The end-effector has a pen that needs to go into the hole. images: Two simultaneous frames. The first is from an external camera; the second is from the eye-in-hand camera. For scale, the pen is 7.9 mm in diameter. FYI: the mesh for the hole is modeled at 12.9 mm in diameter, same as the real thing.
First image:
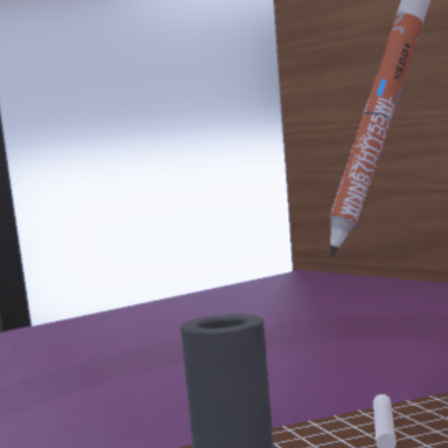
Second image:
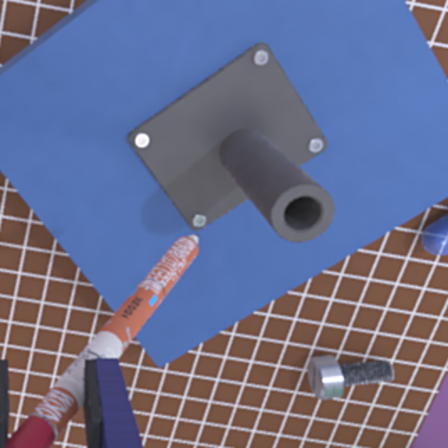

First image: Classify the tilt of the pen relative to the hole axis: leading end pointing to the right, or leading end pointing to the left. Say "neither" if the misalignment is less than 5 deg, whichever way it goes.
left
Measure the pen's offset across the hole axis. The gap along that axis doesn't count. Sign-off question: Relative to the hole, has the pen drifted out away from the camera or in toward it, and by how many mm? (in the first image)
Out away from the camera, 24.0 mm
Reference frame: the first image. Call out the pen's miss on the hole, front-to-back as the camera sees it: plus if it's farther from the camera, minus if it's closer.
+24.0 mm
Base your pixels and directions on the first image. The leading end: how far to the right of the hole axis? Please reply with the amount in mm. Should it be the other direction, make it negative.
31.0
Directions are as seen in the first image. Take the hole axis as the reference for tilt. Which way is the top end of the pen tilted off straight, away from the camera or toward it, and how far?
Away from the camera, 20 degrees
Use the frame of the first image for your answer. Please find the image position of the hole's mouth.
(221, 322)
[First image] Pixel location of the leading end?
(331, 255)
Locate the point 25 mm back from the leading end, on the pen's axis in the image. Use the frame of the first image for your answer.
(359, 172)
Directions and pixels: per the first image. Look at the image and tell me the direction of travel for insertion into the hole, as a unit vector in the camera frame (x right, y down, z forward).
[0.09, 0.96, 0.27]
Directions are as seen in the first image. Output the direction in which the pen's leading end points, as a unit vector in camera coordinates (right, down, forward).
[-0.32, 0.95, -0.05]
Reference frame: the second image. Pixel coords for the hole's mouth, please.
(303, 214)
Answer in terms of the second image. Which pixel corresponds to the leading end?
(196, 235)
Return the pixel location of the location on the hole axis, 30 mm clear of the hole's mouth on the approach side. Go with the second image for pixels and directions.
(337, 250)
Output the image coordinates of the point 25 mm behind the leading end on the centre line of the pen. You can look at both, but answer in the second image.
(170, 267)
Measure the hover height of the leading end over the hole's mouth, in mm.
11.7
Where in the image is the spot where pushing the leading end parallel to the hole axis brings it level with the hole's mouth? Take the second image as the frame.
(189, 221)
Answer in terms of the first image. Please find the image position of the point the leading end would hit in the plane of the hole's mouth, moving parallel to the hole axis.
(333, 296)
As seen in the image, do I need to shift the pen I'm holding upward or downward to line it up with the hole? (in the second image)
upward
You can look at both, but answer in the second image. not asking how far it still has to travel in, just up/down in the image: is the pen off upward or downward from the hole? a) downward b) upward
a
